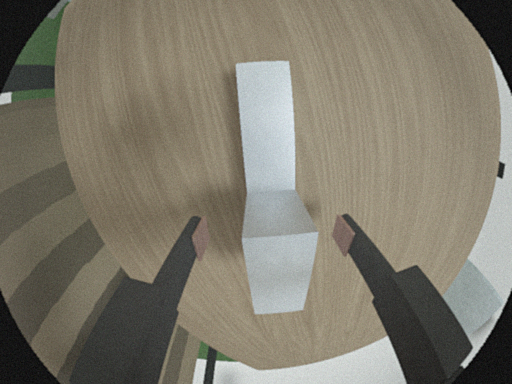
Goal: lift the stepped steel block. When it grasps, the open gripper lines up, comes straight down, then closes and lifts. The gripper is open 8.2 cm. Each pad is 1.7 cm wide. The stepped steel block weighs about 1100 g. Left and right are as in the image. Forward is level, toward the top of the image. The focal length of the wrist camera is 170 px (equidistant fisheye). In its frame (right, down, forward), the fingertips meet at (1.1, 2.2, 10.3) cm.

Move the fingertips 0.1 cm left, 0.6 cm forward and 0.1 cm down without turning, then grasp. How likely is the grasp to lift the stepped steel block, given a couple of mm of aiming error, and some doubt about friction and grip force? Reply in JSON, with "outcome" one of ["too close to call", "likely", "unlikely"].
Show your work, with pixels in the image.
Open fingertips: (205, 218) and (333, 216)
Their height above the table: 2.1 cm
Way in: clear.
The fingers overlap it by 3.8 cm from their tips.
Width at the pads: 3.0 cm
Once gripped, the pads press on it head-on.
Weight: about 1100 g
Center of mass: (273, 220), 0.1 cm horizontally from the middle of where it's gripped
The pads can hold that.
Answer: {"outcome": "likely"}

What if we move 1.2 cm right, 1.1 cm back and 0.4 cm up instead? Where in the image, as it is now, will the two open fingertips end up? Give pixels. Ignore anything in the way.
(226, 245) and (346, 240)

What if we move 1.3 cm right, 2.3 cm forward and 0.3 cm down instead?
(225, 191) and (355, 190)

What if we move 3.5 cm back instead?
(215, 265) and (323, 263)

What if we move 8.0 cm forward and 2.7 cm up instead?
(172, 80) and (381, 90)
